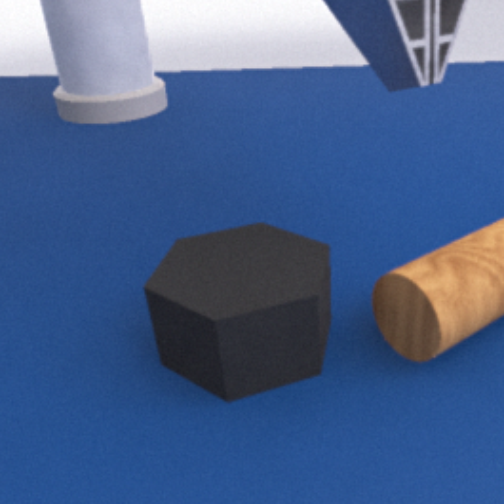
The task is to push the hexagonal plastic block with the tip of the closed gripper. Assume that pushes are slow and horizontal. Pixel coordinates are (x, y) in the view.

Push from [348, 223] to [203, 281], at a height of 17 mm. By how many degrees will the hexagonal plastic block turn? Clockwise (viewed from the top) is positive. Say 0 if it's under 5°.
-44
